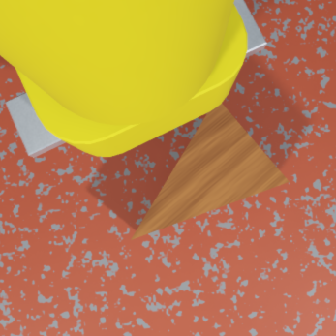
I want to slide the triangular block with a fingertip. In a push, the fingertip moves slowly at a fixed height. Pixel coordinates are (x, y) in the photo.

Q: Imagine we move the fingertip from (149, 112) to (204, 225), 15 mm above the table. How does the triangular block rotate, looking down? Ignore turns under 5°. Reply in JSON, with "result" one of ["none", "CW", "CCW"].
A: {"result": "CCW"}

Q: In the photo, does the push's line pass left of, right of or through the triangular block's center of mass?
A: Left of it

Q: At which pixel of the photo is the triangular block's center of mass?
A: (209, 174)

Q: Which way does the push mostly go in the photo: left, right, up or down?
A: down
